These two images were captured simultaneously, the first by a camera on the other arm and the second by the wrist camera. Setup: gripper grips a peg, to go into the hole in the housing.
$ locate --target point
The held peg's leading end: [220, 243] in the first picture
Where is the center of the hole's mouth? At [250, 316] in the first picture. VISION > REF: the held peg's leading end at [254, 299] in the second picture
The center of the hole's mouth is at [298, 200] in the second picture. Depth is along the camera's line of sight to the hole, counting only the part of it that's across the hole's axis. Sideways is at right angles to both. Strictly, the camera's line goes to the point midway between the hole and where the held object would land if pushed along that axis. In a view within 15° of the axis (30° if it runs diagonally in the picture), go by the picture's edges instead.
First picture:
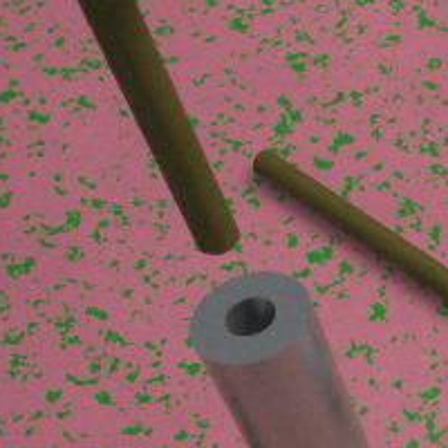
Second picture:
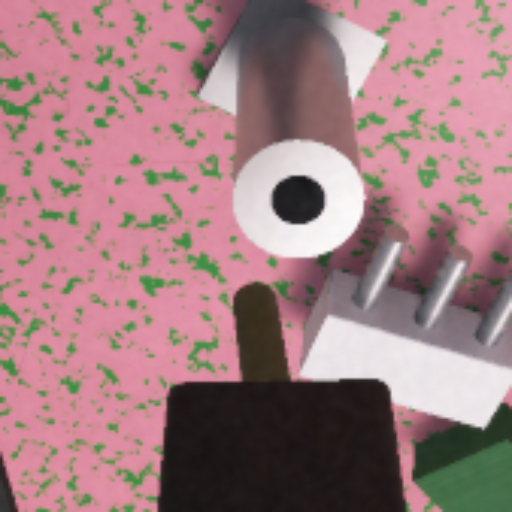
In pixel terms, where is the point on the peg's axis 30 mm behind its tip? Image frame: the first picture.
[122, 34]
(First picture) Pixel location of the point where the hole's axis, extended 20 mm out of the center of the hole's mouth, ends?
[202, 213]
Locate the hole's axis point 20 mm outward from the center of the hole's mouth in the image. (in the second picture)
[302, 270]
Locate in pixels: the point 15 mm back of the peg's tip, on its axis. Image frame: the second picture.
[262, 358]
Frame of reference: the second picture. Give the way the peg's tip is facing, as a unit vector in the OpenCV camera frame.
[-0.10, -0.32, 0.94]
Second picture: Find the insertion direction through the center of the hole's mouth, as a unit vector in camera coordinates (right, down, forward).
[-0.04, -0.36, 0.93]
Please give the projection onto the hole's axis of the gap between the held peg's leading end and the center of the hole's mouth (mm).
20.2 mm
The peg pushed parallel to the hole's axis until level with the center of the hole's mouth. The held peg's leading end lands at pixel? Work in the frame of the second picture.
[255, 226]
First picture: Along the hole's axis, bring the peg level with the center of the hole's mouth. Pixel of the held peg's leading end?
[268, 347]
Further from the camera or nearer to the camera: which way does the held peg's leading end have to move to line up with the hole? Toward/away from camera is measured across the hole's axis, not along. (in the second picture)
nearer
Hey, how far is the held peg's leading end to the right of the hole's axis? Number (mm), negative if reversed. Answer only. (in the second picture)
-6.0
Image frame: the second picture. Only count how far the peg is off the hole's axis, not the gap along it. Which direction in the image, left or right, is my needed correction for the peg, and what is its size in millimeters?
Right, 6.0 mm
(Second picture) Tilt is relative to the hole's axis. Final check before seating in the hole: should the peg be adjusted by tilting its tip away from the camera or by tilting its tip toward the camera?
It should be adjusted by tilting its tip 2° toward the camera.
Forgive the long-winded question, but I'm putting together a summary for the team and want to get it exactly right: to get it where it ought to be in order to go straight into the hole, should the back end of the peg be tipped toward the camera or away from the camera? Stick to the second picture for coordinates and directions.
Away
